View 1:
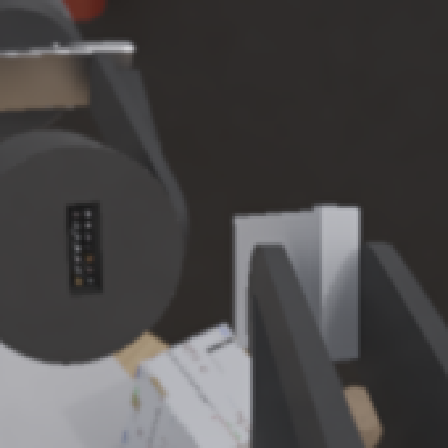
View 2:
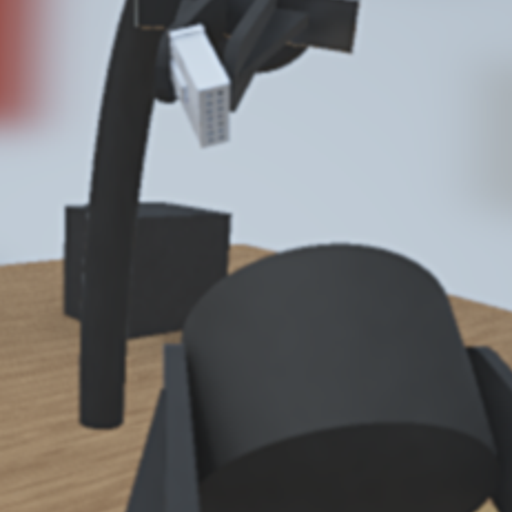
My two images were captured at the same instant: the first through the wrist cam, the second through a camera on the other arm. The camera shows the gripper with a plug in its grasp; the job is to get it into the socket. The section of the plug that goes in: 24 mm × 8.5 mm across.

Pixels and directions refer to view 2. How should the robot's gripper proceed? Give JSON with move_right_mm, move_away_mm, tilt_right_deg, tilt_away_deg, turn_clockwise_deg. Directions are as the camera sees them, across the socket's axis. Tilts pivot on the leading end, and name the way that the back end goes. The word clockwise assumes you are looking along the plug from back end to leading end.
{"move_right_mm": 13.9, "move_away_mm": 12.0, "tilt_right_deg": 13, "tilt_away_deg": 17, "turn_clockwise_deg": -8}
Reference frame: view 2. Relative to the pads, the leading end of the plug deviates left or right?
right
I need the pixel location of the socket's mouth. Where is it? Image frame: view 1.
[84, 249]
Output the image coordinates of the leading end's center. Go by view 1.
[252, 282]
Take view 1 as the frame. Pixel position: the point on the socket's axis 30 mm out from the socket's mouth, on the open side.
[115, 280]
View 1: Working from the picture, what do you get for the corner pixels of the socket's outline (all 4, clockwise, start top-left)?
[65, 204], [100, 201], [103, 293], [69, 297]
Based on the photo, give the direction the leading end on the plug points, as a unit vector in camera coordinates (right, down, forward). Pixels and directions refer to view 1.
[-0.50, -0.02, 0.87]
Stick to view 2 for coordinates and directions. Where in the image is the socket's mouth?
[308, 336]
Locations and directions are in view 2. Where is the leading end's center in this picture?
[215, 117]
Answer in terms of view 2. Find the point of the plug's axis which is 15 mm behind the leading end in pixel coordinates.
[197, 80]
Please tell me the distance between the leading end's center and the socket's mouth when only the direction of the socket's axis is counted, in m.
0.0681
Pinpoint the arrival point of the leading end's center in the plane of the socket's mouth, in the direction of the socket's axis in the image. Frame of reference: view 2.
[236, 308]
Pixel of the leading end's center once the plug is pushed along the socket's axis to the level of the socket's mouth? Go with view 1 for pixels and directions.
[143, 211]
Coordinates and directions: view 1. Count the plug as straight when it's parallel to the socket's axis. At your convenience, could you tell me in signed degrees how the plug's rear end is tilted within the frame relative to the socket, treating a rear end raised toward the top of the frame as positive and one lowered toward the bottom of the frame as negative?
+13°
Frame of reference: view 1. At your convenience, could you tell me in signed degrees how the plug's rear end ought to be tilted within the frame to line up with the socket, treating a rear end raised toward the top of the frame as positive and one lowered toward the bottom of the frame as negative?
-13°
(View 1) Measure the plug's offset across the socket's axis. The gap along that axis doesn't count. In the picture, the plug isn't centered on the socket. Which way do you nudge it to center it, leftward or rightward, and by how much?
Leftward, 15.9 mm
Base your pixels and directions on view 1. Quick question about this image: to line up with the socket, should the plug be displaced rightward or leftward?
It should be displaced leftward.
